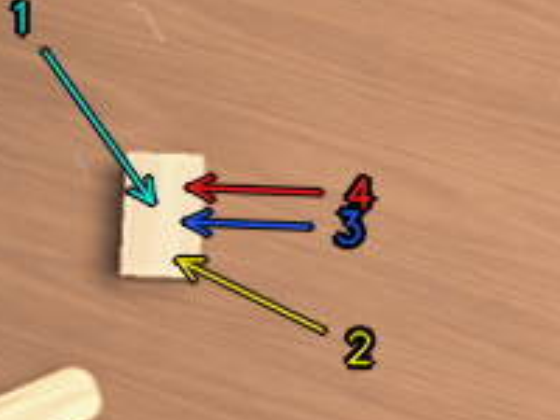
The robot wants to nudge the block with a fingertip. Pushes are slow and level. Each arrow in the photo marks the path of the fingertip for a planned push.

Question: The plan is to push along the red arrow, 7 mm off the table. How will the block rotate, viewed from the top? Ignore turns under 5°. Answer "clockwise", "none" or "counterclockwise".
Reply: counterclockwise
